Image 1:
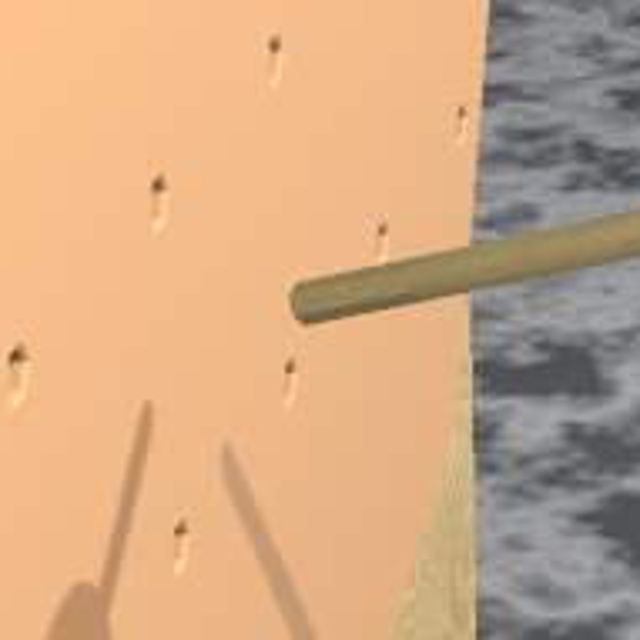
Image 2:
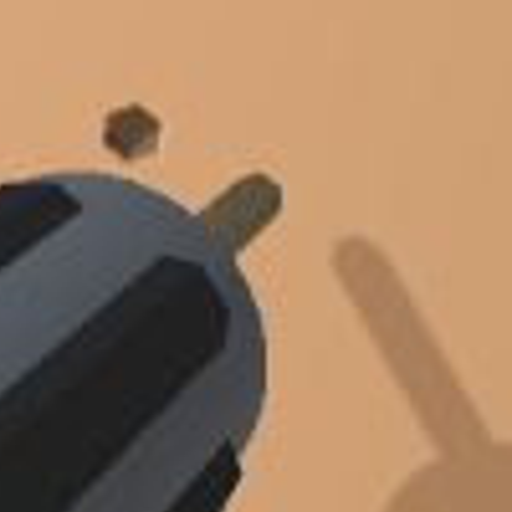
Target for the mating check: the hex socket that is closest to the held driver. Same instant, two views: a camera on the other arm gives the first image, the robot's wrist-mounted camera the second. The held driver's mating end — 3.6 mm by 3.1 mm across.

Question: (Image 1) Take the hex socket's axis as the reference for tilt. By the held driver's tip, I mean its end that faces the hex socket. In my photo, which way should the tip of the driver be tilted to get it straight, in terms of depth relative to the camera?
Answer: Toward the camera
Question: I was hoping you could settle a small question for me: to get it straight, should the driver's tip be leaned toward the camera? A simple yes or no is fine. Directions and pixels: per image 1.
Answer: Yes
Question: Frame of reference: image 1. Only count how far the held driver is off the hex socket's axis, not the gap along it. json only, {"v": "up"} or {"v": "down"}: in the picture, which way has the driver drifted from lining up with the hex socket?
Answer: {"v": "down"}
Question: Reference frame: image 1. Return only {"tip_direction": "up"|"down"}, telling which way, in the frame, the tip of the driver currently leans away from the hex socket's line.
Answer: {"tip_direction": "down"}
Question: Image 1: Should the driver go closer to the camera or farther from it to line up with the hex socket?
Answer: Closer
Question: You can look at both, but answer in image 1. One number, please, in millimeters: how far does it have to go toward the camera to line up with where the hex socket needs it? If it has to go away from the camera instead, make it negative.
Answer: +3.7 mm
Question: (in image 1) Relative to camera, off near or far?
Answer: Far
